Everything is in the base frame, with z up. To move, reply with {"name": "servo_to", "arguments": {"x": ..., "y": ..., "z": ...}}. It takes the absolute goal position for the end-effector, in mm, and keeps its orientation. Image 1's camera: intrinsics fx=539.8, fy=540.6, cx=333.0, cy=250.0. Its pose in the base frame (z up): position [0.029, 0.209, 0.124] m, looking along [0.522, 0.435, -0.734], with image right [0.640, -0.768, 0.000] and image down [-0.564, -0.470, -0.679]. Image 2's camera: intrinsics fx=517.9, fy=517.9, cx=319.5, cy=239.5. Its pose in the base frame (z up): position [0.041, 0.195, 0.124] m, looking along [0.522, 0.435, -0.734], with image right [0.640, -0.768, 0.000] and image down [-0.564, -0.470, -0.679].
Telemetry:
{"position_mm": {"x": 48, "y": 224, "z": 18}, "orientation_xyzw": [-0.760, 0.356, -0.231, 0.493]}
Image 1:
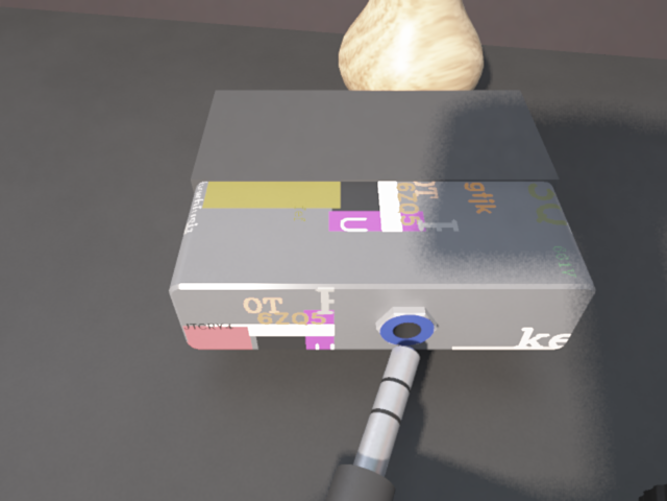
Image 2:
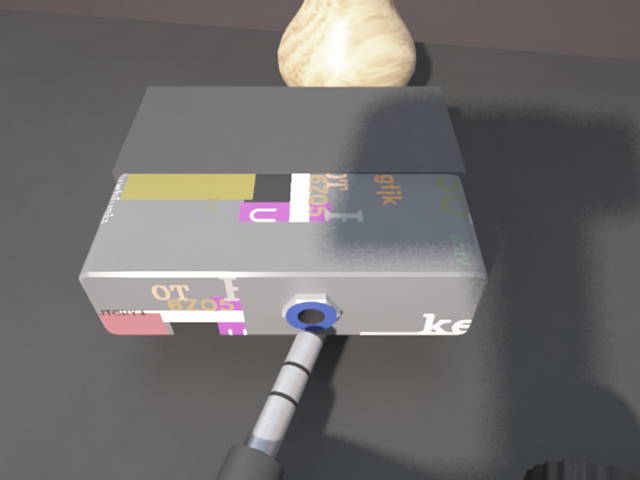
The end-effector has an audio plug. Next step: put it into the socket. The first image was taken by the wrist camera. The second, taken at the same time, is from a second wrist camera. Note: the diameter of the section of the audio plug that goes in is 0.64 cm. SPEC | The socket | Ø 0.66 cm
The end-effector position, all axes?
{"x": 48, "y": 224, "z": 18}

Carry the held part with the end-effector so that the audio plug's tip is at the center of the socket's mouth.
{"name": "servo_to", "arguments": {"x": 51, "y": 226, "z": 21}}
